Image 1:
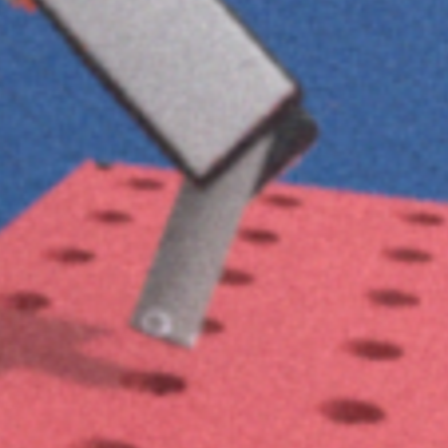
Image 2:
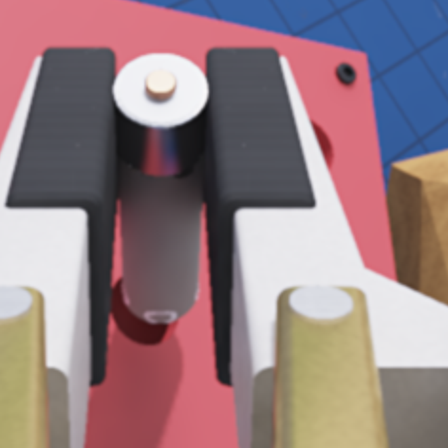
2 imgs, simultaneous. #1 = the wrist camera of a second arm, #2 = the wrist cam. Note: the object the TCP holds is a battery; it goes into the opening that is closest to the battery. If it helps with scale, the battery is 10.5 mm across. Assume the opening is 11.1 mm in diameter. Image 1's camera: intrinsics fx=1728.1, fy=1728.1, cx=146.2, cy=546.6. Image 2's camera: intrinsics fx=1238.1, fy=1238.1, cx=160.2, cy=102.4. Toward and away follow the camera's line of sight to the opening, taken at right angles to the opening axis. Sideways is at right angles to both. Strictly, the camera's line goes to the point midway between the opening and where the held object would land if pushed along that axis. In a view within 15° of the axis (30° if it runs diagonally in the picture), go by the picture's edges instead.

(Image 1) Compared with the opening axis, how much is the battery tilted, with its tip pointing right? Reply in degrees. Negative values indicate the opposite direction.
-16.4
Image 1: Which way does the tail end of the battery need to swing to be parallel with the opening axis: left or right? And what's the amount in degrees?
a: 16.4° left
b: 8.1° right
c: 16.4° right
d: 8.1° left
a
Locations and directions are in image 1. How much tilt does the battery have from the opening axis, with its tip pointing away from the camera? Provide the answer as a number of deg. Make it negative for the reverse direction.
-23.3
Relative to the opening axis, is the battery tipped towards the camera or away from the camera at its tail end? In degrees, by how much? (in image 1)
away, 23.3°
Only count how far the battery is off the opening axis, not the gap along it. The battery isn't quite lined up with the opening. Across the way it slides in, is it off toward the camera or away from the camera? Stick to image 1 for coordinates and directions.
away
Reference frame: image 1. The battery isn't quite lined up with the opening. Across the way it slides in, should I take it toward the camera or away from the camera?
toward
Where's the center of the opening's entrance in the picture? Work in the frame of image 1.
x=153, y=382
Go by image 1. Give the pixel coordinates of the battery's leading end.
x=158, y=339
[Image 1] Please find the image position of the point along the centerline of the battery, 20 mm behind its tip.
x=205, y=215
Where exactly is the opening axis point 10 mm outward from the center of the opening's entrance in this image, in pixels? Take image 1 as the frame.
x=157, y=320
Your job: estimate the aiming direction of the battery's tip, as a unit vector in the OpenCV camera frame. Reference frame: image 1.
[-0.35, 0.94, 0.04]
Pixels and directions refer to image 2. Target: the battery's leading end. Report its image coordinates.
x=160, y=290
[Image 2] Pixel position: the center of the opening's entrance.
x=144, y=307
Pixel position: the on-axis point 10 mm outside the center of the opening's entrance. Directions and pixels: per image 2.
x=176, y=285
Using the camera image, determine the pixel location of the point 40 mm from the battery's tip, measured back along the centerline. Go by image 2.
x=160, y=110
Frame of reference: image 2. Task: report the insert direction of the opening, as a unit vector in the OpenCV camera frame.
[-0.44, 0.42, 0.79]
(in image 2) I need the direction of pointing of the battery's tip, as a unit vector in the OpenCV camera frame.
[0.00, 0.62, 0.78]
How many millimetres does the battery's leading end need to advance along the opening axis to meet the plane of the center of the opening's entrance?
6.8 mm
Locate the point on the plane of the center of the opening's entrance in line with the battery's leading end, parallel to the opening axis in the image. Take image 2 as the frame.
x=139, y=305
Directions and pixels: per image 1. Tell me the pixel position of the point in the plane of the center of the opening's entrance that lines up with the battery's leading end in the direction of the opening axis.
x=155, y=381
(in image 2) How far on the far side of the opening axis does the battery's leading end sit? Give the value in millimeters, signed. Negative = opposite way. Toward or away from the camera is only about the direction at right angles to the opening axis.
-0.5
